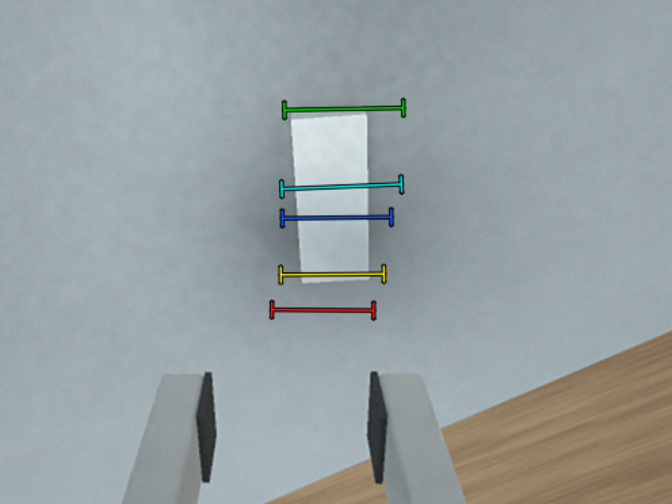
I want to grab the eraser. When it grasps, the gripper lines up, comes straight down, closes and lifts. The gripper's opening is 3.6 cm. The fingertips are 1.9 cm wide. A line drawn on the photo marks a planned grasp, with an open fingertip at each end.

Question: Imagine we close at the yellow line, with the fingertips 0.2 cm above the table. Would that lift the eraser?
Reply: Yes.
